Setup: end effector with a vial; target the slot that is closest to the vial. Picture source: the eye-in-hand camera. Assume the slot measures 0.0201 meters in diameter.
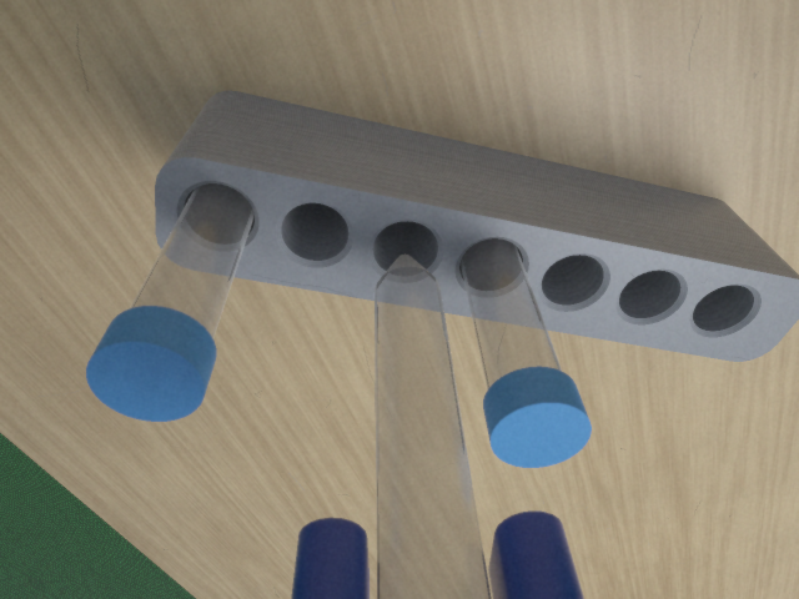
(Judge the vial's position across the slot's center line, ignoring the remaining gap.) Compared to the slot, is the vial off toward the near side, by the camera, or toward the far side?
Toward the far side, 1 mm.
